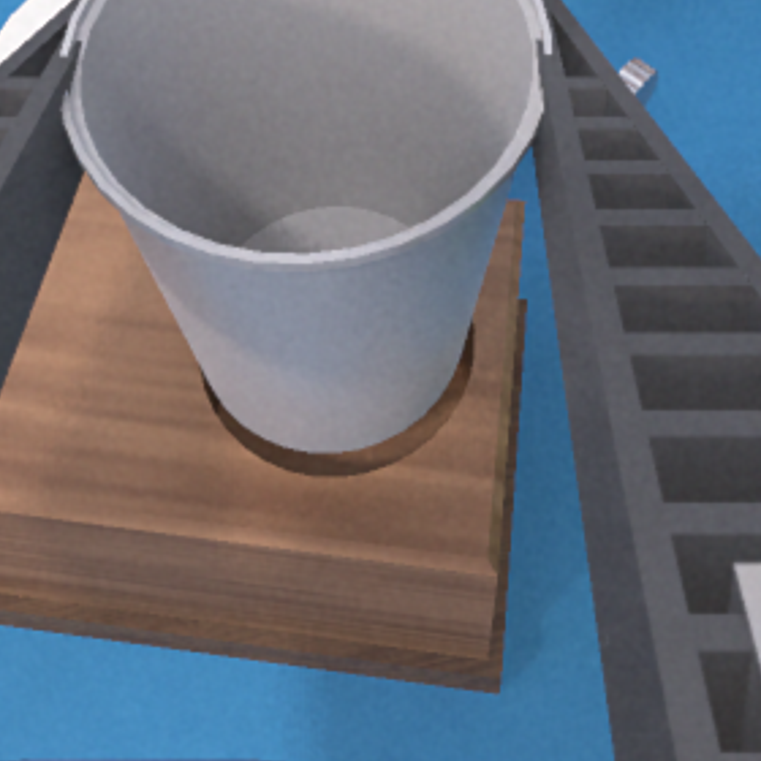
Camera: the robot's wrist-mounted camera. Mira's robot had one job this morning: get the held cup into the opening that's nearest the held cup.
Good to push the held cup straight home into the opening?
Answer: Yes. It's lined up and straight, so slide it straight in.
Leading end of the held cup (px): (332, 320)
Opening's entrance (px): (337, 337)
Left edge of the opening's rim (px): (199, 354)
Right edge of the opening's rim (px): (473, 320)
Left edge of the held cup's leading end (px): (199, 336)
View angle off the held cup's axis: 28°
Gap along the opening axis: 5.0 mm
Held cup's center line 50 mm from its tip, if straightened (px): (317, 161)
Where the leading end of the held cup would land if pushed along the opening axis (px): (333, 333)
